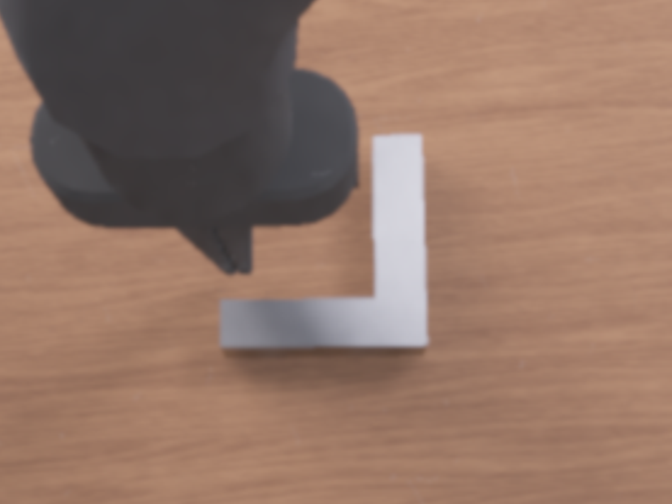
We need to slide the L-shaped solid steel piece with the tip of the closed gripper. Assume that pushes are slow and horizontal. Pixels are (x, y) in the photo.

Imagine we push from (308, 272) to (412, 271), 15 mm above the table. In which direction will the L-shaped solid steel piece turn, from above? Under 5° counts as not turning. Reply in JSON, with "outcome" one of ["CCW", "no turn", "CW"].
{"outcome": "no turn"}
